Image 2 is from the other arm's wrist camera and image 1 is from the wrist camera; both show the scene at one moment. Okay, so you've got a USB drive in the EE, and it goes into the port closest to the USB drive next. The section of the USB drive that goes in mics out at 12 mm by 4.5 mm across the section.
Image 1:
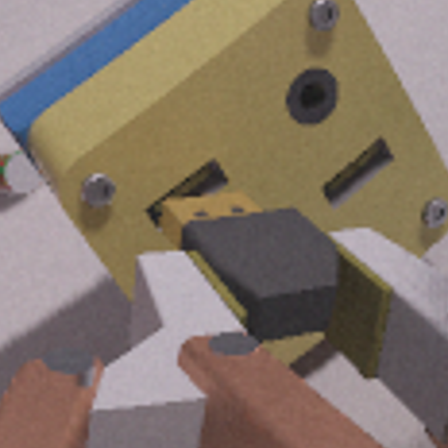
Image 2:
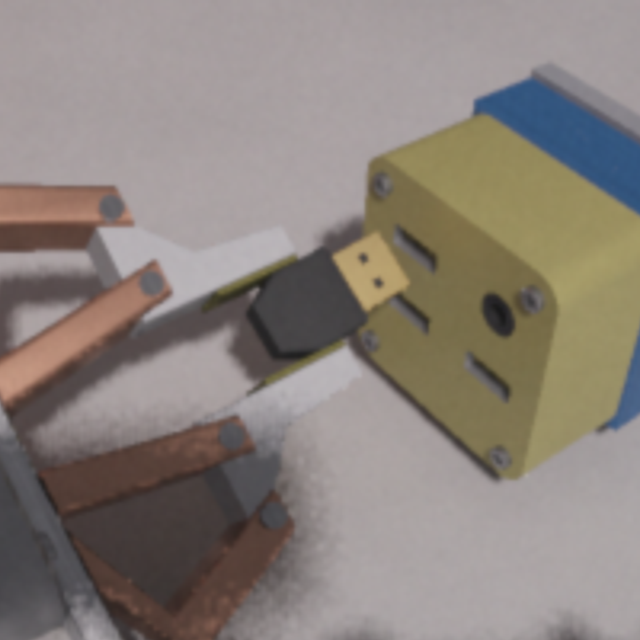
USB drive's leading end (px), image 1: (201, 209)
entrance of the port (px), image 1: (187, 196)
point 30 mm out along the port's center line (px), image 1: (268, 276)
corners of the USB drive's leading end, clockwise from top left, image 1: (162, 199), (242, 190), (238, 219), (159, 229)
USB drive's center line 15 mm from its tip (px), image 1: (245, 258)
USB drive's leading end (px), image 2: (390, 260)
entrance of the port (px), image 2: (415, 248)
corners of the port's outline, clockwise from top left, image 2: (395, 222), (437, 255), (435, 275), (393, 242)
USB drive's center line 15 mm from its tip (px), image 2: (326, 296)
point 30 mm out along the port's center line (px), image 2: (287, 309)
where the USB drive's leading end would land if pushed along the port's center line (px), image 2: (415, 248)
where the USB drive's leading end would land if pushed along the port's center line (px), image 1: (187, 196)

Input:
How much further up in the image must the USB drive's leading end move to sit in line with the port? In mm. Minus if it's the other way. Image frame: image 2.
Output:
0.0

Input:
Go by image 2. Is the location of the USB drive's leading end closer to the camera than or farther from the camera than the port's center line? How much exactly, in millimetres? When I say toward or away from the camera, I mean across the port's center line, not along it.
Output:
0.0 mm

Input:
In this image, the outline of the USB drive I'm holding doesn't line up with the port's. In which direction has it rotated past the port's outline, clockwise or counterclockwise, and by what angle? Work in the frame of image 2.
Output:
Clockwise, 35°.

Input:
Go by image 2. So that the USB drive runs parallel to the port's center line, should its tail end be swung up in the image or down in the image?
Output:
up

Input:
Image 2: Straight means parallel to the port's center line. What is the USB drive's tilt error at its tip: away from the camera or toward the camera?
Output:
The tip is off by 5° toward the camera.

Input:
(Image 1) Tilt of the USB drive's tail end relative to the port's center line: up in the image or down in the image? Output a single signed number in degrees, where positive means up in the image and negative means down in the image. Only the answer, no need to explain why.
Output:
-5

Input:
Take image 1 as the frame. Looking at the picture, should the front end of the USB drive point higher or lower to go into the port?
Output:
lower
